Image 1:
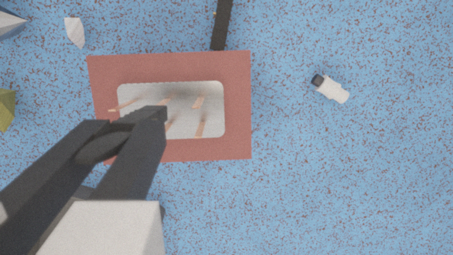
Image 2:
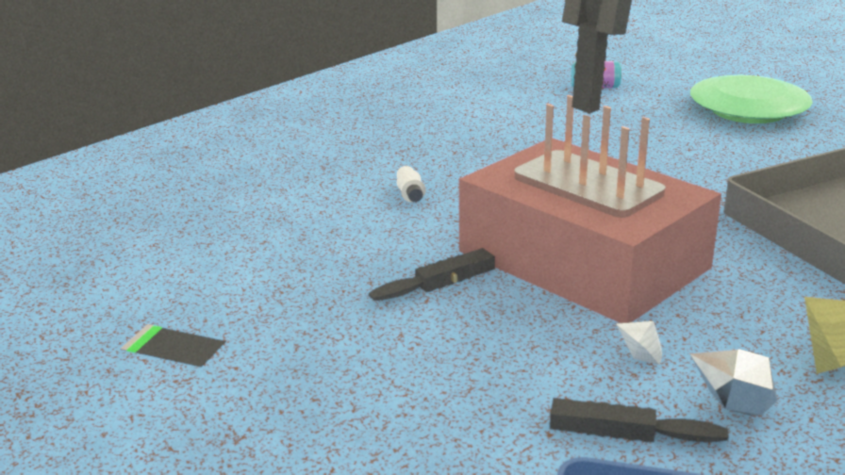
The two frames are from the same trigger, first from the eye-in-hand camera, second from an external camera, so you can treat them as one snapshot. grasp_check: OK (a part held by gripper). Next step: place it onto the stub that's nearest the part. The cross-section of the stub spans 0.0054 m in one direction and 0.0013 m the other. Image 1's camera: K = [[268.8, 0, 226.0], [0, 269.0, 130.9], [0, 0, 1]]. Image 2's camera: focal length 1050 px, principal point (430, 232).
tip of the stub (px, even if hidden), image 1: (153, 109)
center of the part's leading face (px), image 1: (156, 112)
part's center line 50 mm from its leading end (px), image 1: (126, 133)
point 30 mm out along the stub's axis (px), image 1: (140, 119)
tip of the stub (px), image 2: (586, 115)
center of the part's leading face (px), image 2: (585, 108)
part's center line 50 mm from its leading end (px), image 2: (593, 28)
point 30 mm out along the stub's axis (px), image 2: (589, 67)
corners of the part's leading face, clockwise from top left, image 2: (571, 107), (581, 103), (600, 110), (589, 114)
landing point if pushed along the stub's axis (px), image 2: (585, 113)
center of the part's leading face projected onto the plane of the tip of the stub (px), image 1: (157, 111)

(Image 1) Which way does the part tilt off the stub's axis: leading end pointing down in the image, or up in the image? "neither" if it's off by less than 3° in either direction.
neither

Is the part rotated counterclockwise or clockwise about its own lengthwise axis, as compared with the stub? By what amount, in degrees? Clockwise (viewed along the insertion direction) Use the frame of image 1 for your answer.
clockwise, 2°

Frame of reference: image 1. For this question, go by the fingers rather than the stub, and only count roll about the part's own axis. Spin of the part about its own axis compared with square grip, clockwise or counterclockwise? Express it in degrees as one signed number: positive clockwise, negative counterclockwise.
0

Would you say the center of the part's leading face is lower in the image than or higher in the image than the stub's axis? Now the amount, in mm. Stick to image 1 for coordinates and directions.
lower, 1.7 mm

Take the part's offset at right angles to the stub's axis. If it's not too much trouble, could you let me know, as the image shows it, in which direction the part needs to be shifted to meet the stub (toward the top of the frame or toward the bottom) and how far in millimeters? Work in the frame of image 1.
Toward the top of the frame, 1.7 mm

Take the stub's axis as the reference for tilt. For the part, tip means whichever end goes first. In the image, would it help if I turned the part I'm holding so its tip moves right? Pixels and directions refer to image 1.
No

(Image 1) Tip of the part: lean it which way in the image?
Left

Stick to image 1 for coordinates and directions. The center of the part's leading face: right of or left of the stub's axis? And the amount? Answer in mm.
right, 2.6 mm

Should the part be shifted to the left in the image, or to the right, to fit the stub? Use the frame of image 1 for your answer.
It should be shifted to the left.

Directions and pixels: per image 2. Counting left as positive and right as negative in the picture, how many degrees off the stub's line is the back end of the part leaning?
-2°

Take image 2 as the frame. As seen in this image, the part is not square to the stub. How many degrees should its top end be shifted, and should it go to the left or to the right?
2 degrees, to the left
